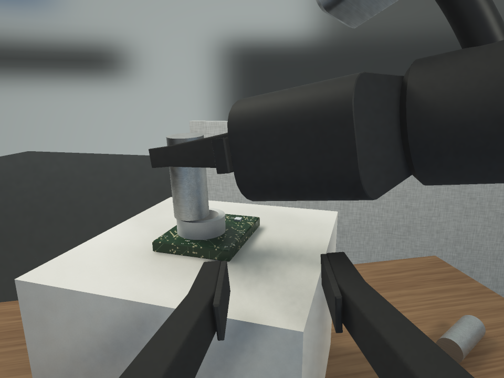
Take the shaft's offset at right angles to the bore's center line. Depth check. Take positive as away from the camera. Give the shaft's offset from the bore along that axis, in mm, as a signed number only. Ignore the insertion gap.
-3.3
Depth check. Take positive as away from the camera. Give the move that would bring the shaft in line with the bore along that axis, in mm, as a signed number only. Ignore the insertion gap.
+3.3
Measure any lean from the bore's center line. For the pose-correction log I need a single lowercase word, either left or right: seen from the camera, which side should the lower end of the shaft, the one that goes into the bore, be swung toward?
left
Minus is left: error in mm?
-5.7 mm
